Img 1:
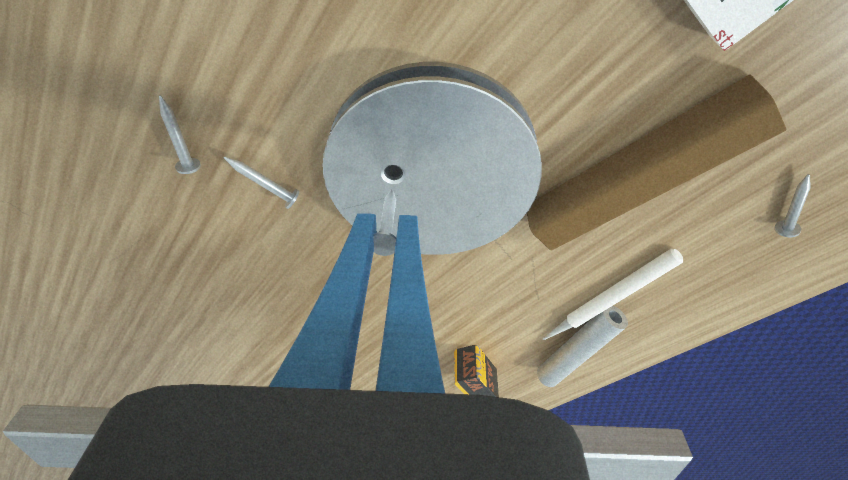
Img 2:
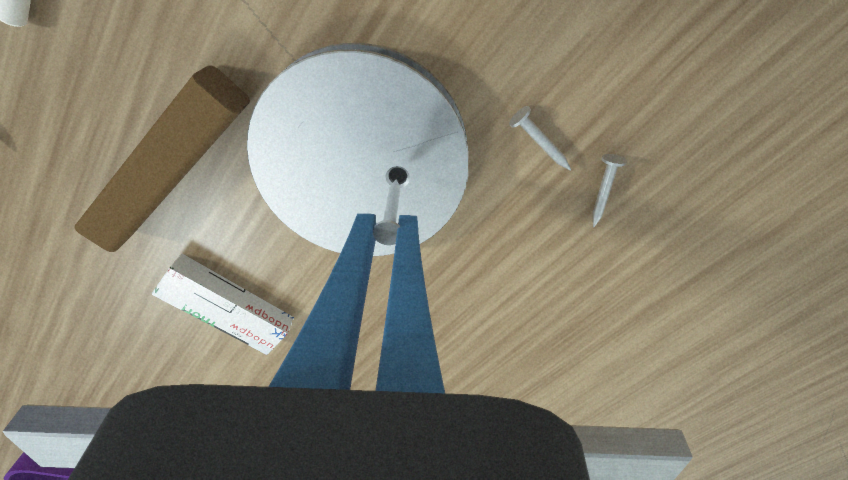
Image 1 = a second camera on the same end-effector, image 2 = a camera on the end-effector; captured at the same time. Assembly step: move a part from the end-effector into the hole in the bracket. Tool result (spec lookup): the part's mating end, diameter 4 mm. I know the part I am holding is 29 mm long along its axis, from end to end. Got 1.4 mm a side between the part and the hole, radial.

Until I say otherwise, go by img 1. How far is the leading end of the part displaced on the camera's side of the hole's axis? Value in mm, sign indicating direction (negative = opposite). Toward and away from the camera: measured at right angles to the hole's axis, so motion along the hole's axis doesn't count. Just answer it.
-1.9
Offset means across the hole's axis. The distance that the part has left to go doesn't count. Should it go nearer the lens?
Yes
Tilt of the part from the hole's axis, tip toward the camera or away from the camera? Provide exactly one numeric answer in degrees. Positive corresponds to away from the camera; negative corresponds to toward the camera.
6
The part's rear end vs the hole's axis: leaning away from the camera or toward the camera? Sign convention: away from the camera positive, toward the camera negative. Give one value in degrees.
-6
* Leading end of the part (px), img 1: [391, 189]
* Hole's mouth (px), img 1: [393, 174]
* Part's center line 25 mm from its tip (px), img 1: [384, 235]
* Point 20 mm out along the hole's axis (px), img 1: [388, 212]
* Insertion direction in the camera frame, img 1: [0.03, -0.72, 0.69]
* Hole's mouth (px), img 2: [397, 177]
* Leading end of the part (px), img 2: [396, 180]
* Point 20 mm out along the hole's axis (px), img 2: [392, 205]
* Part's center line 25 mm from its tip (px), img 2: [389, 225]
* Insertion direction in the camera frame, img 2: [0.02, -0.56, 0.83]
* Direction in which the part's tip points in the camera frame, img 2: [0.03, -0.64, 0.77]
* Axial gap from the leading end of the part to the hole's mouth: 6.1 mm
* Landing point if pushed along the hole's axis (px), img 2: [397, 172]
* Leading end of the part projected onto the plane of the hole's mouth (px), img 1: [393, 178]
